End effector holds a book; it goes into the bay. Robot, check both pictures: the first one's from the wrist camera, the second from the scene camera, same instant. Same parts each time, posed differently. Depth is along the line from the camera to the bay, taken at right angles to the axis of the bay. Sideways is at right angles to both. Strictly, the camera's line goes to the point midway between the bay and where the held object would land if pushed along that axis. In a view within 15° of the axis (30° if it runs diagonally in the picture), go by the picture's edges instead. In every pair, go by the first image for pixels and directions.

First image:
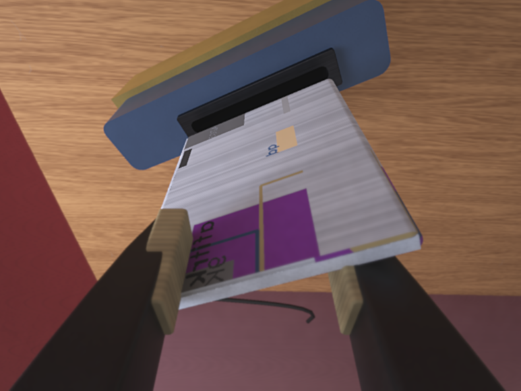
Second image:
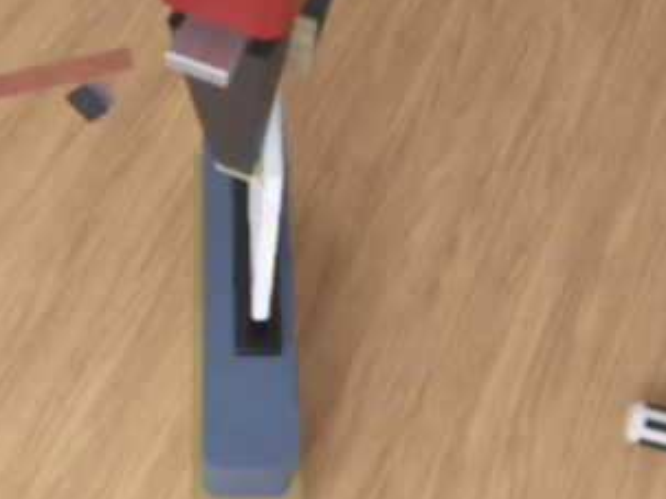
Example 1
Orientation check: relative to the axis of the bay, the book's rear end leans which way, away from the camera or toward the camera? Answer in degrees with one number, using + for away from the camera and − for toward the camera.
0

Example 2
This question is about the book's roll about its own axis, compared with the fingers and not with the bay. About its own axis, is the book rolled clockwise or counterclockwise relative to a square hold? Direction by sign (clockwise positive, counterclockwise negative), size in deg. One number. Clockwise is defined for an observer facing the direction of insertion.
-24

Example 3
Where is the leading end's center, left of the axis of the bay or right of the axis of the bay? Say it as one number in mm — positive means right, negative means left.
0.2
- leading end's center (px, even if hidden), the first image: [256, 114]
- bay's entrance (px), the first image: [256, 101]

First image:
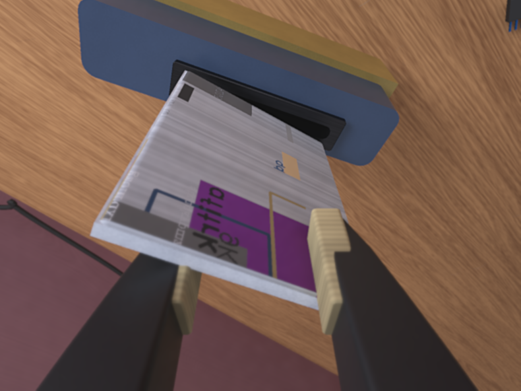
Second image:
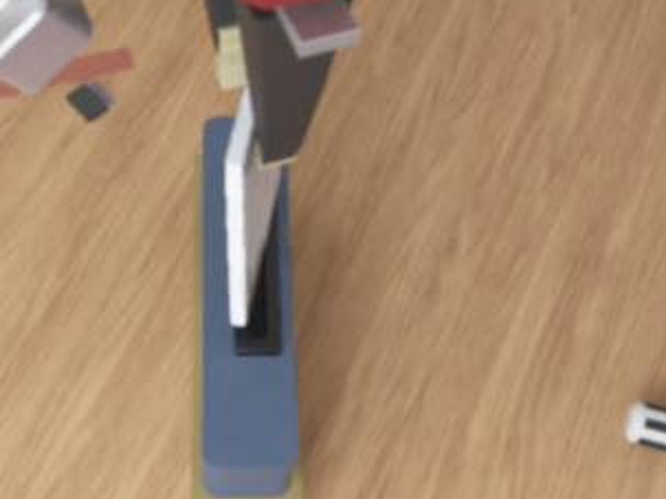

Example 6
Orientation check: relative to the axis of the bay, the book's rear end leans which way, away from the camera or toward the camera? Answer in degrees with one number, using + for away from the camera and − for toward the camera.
-2

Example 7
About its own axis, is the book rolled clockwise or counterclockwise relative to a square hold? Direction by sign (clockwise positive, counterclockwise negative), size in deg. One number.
30

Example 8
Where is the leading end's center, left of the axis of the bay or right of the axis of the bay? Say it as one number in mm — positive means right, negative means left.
0.6
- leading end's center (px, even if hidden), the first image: [257, 114]
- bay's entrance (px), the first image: [257, 109]

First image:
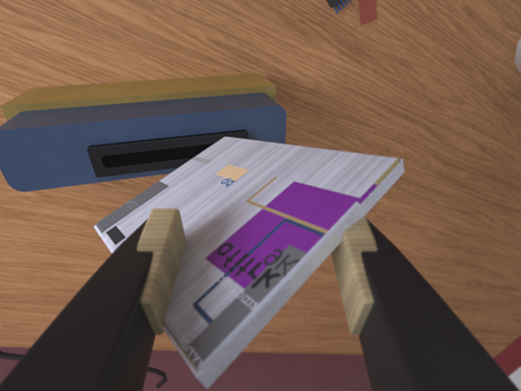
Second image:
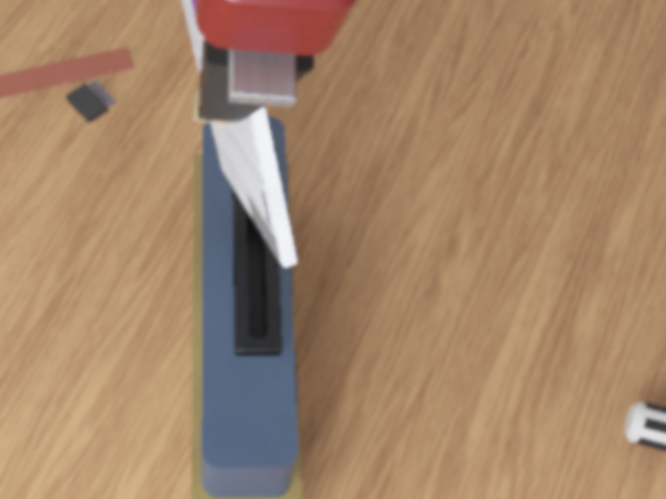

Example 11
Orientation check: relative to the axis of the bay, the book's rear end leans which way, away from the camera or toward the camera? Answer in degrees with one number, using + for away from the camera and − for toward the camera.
-17

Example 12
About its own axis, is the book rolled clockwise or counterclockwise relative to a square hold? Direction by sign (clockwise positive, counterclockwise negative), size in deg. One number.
-27

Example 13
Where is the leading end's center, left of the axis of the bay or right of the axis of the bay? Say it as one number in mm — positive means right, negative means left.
-2.7
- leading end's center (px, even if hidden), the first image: [170, 180]
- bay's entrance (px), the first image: [174, 154]

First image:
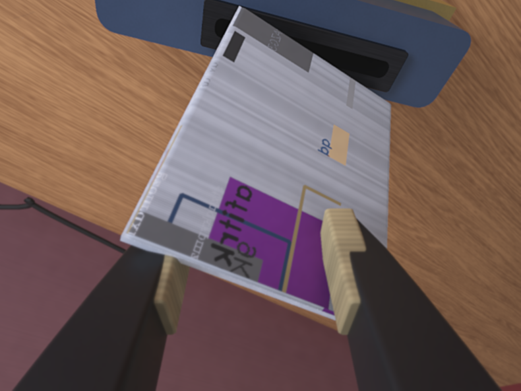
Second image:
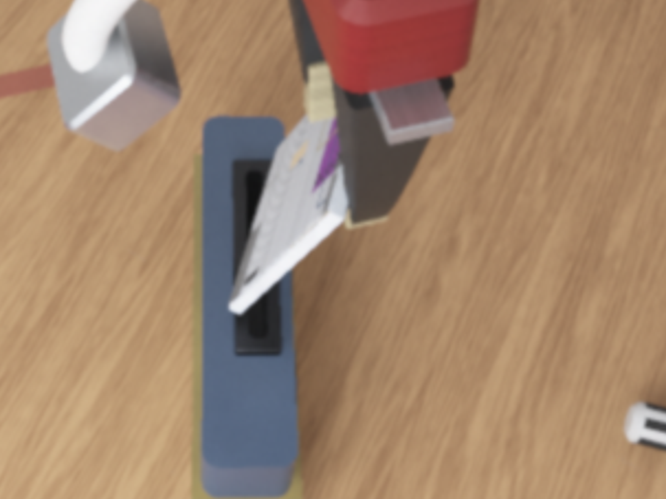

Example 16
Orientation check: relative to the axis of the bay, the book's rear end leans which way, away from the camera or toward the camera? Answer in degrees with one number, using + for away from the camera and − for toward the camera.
11

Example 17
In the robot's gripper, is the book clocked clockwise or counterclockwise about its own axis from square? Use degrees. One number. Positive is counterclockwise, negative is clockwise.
-26

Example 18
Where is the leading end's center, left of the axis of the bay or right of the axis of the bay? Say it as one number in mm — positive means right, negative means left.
4.9
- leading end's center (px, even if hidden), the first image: [318, 63]
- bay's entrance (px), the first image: [304, 49]

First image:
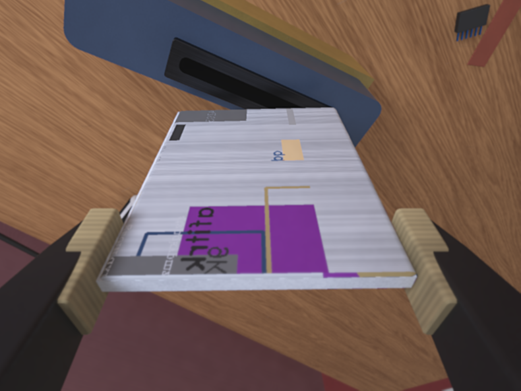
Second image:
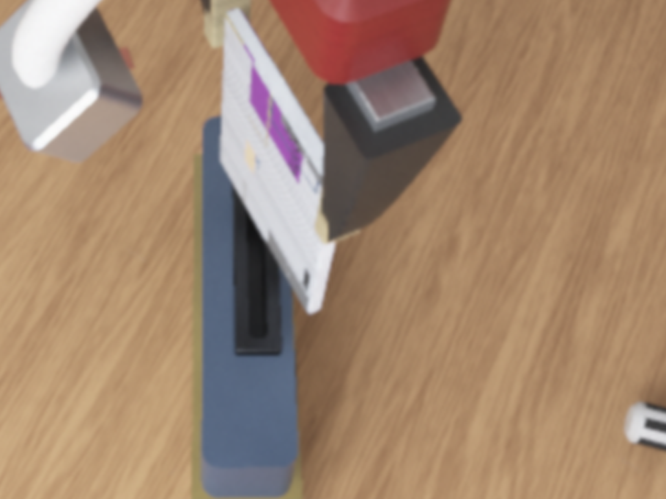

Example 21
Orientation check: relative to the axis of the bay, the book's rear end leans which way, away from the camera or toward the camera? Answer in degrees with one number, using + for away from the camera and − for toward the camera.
-2

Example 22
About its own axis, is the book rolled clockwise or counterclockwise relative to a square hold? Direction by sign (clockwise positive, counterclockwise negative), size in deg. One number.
-1
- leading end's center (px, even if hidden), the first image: [257, 114]
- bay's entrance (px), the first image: [255, 95]
